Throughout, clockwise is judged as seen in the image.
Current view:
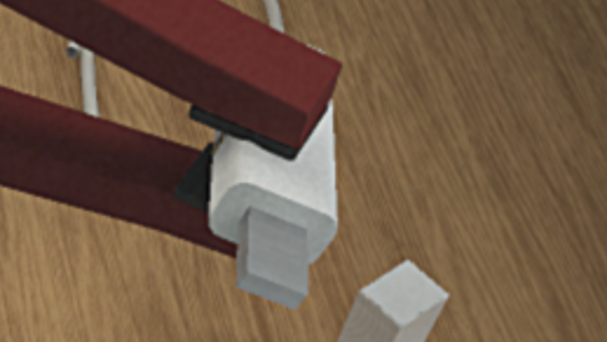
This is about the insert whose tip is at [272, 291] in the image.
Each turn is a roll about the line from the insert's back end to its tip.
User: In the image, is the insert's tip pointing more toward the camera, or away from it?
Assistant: toward
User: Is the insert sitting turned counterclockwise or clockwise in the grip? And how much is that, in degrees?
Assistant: clockwise, 17°
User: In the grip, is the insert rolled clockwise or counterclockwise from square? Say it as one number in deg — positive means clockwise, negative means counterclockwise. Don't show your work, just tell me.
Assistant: 17
